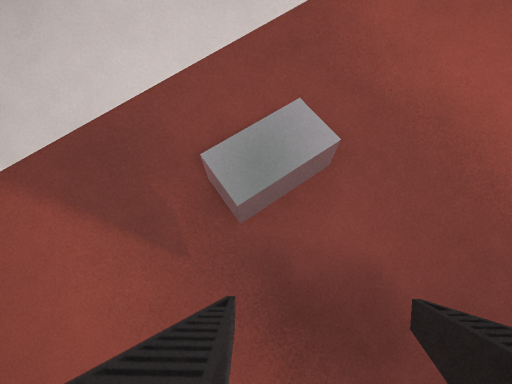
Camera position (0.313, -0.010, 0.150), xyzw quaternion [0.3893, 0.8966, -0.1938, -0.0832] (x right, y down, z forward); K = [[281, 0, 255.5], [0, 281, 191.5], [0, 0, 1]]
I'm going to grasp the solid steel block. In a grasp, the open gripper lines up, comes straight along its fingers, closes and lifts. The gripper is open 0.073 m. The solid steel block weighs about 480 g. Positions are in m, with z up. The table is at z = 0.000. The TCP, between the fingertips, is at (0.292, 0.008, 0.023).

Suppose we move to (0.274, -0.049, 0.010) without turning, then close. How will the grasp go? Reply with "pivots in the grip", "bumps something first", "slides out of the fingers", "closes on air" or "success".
slides out of the fingers
